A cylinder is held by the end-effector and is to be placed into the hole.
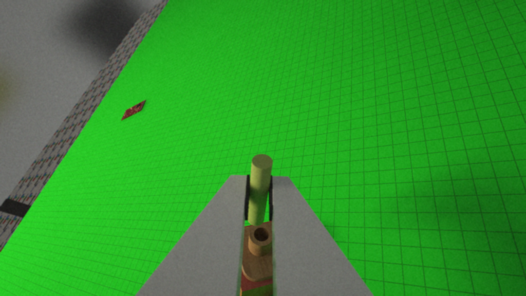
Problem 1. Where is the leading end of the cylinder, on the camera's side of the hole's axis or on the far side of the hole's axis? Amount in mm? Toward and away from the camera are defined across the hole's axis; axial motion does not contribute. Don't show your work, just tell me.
6.4 mm to the camera's side
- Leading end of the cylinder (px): (255, 218)
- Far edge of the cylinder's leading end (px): (256, 211)
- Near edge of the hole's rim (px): (260, 241)
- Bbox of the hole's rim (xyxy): [253, 227, 268, 241]
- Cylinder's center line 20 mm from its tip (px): (258, 192)
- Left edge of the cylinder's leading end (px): (247, 217)
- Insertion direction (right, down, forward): [-0.08, 0.75, 0.66]
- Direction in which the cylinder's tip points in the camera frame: [-0.08, 0.75, 0.66]
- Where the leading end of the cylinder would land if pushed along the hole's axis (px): (253, 243)
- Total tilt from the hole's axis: 0°
